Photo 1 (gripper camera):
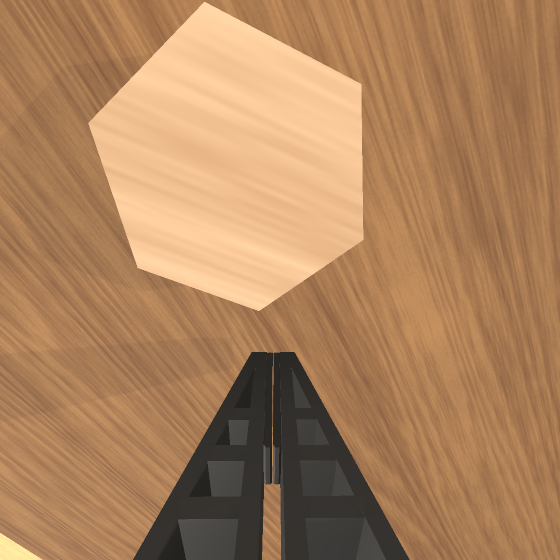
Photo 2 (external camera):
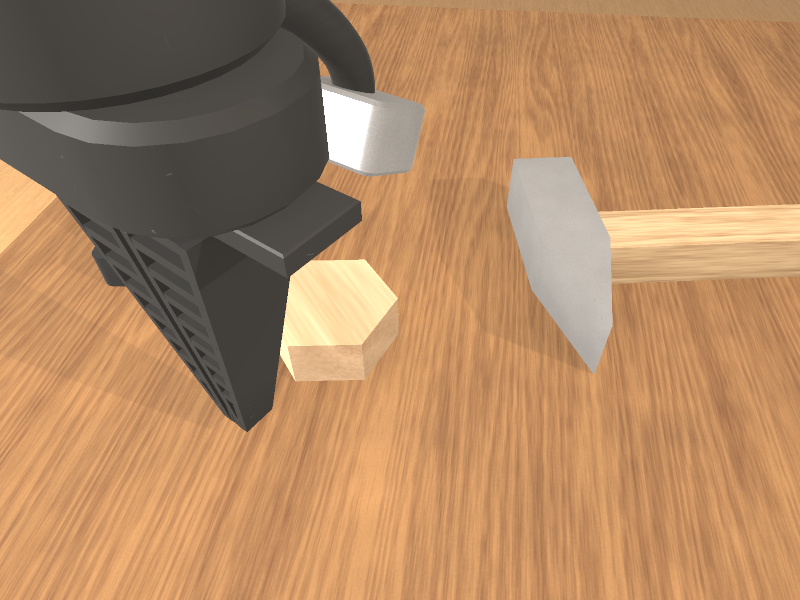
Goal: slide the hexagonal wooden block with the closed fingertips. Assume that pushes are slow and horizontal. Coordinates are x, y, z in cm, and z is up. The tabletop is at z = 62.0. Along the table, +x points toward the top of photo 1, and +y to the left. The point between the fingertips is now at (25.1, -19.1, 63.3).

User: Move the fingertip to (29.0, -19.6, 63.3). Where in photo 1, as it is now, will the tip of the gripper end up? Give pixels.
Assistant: (288, 250)

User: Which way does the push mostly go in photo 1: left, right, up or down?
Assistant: up

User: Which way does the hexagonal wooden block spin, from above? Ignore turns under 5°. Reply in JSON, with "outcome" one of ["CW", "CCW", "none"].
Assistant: {"outcome": "CCW"}

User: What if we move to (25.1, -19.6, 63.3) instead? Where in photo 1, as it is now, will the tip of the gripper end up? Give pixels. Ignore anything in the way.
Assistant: (286, 368)

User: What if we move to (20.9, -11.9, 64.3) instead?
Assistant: (57, 492)
